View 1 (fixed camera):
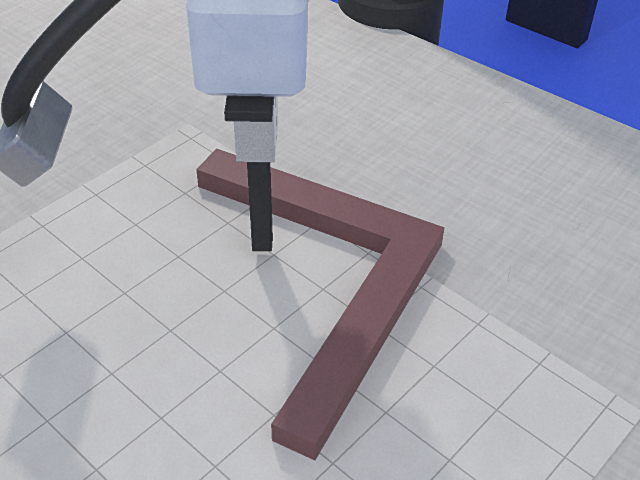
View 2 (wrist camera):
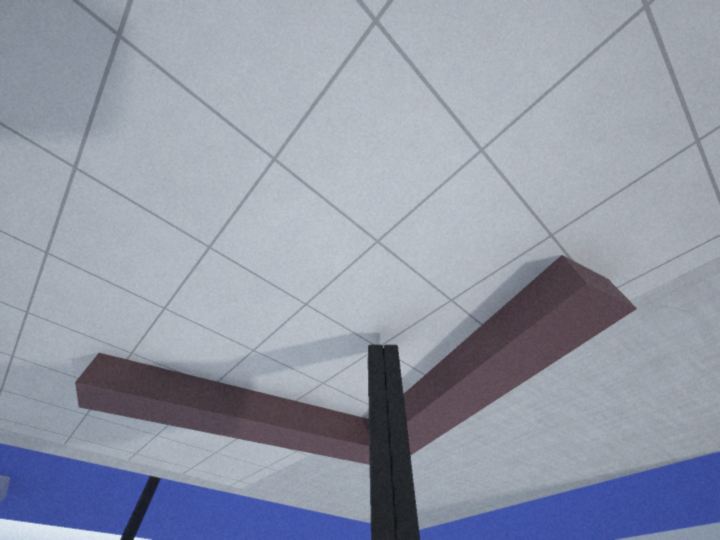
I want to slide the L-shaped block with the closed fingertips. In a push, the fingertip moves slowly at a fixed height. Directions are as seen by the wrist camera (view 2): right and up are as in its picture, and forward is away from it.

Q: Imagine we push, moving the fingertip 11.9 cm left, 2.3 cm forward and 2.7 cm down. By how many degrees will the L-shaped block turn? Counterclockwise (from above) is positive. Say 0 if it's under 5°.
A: 10

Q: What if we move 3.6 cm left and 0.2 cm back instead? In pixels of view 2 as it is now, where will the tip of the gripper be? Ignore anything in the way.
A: (295, 355)

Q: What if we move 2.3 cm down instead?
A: (382, 407)

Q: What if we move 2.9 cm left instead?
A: (312, 353)
